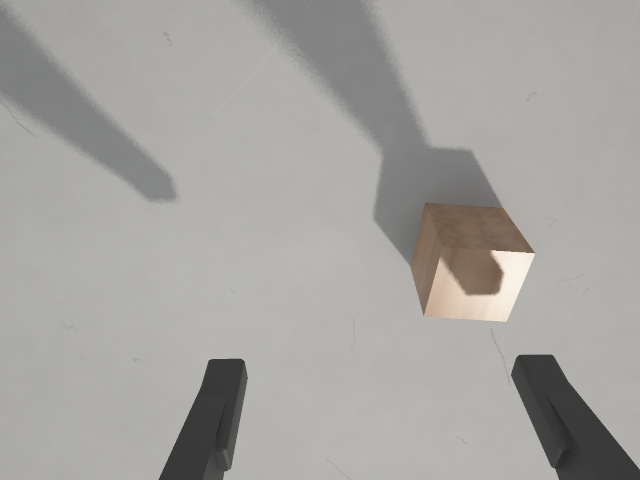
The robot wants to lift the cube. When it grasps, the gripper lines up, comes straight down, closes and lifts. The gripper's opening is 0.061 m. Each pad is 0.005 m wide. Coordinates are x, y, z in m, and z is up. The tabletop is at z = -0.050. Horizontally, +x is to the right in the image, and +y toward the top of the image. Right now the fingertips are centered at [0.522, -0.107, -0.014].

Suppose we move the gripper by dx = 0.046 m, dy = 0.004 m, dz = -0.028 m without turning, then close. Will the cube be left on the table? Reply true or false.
true

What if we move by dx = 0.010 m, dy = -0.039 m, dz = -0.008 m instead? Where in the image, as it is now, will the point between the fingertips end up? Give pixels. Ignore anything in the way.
[401, 436]
